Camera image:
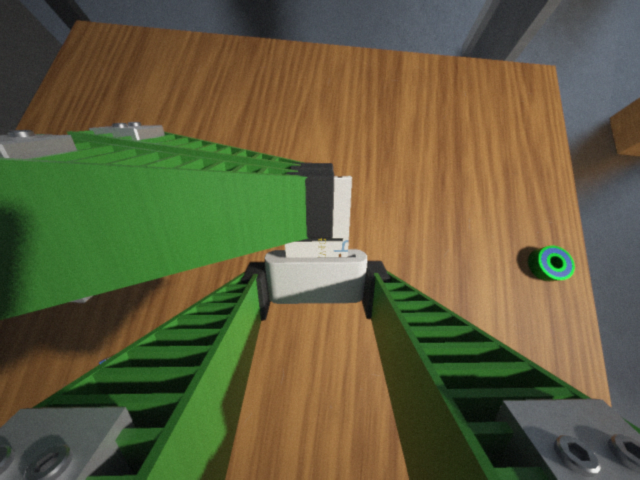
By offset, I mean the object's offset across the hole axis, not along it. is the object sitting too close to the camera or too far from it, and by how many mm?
too close to the camera, 2.8 mm
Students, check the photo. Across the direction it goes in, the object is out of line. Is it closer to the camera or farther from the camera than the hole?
Closer
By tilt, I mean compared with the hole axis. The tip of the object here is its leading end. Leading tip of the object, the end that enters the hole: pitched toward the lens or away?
Away
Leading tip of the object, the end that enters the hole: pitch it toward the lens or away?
Toward the lens
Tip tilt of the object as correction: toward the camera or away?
As correction, the tip should be tilted 5.9° toward the camera.
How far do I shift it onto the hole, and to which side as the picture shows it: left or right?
3.3 mm to the right
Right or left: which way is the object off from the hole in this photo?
It's off to the left.
